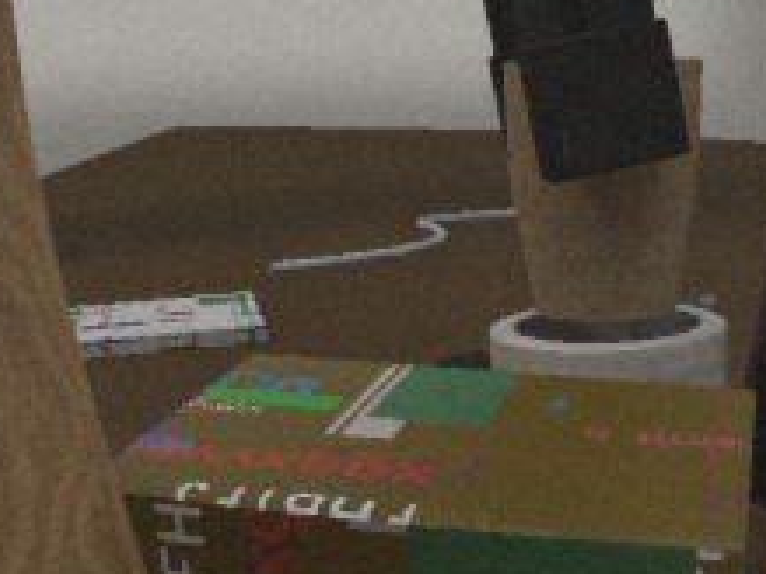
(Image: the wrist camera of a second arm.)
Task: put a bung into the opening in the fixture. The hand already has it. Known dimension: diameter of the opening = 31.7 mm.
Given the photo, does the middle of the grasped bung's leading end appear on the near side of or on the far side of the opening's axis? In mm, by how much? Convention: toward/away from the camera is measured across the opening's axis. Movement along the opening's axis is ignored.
Unclear from this view: probably between 8.0 mm to the near side and 5.0 mm to the far side. A closer look or another angle would help.
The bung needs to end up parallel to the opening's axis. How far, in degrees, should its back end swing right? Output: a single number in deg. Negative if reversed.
0
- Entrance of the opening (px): [607, 322]
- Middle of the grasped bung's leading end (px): [606, 307]
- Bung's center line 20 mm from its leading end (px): [604, 187]
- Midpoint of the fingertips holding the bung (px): [589, 158]
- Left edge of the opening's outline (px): [513, 326]
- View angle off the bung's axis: 79°
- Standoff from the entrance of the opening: 2.6 mm
